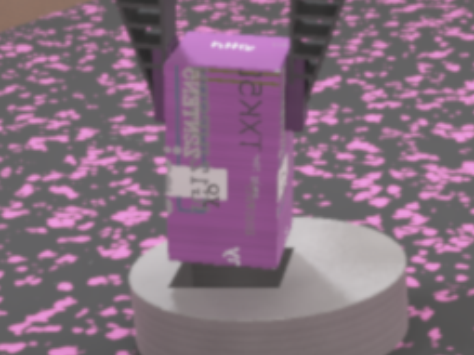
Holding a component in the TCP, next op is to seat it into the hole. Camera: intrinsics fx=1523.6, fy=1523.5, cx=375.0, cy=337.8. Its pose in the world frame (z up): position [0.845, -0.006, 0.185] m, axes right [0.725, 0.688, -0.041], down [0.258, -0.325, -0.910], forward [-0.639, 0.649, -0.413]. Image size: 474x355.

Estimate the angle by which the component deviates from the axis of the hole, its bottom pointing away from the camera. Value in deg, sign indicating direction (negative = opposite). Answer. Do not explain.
+3
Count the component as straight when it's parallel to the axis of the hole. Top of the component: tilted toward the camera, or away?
Toward
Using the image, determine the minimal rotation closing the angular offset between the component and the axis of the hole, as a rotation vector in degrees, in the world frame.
[1, -5, 0]
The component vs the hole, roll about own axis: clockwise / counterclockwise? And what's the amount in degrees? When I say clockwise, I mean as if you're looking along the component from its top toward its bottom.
0°
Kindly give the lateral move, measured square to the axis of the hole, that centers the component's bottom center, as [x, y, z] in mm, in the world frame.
[-0.2, -0.2, 0.0]
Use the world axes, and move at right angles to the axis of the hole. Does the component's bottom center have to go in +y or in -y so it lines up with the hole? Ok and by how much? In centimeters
0.0 cm
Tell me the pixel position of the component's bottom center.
(231, 244)
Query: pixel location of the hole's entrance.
(232, 267)
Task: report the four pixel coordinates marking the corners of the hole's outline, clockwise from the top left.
(189, 247), (295, 246), (279, 288), (167, 288)
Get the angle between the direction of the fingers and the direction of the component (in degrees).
0°
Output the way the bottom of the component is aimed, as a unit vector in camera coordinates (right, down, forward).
[-0.04, 0.89, 0.46]
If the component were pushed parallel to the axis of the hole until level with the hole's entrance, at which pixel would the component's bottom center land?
(233, 266)
